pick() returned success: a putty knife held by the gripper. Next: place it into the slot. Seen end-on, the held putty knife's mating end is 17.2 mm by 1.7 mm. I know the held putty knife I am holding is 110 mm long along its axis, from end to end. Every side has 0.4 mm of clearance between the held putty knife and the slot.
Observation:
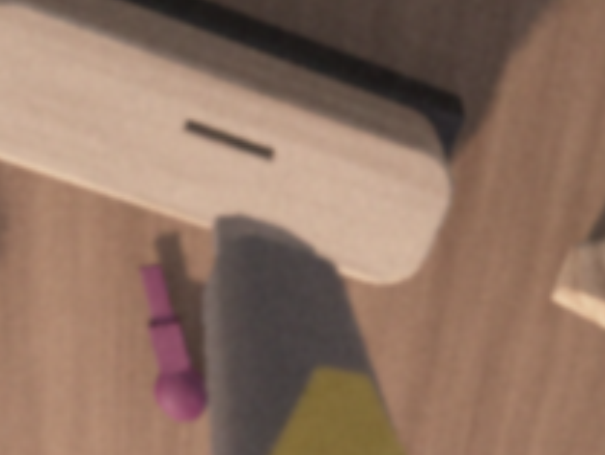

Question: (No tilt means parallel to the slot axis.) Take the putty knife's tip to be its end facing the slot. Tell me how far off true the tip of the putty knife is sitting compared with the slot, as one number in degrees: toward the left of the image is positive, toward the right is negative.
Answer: 2°
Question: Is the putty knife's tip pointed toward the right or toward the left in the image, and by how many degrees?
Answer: Toward the left, 2°
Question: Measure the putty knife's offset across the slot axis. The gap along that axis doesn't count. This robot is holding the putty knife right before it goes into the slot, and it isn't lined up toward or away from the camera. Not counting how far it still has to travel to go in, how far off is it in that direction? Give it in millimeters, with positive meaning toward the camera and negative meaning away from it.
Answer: -2 mm
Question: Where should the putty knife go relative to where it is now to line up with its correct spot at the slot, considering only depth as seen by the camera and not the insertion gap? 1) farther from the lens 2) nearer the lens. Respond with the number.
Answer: 2
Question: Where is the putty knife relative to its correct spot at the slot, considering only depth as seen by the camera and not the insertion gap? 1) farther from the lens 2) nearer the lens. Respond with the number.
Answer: 1
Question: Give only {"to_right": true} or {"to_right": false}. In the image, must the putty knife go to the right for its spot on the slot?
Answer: {"to_right": false}
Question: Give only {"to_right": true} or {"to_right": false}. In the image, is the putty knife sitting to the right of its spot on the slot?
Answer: {"to_right": true}
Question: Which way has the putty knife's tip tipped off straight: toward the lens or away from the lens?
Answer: Away from the lens, by 6°.
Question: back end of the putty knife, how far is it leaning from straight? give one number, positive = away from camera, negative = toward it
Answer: -6°
